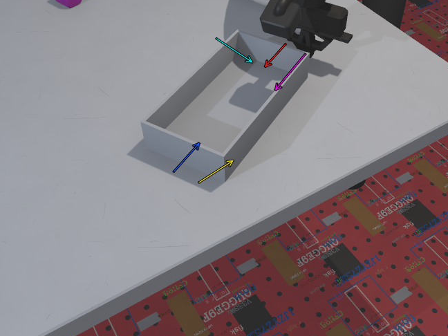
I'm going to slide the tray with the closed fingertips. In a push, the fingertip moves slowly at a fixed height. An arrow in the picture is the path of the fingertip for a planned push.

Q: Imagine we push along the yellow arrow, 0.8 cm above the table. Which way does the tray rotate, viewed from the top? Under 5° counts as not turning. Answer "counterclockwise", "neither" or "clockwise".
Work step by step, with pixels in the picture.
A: The push goes from (199, 182) to (232, 160).
In the picture, it goes mostly right.
The center of mass is at (232, 102).
The push's line passes below the center of mass.
Pushing right, below the center of mass, turns it counterclockwise.
Answer: counterclockwise
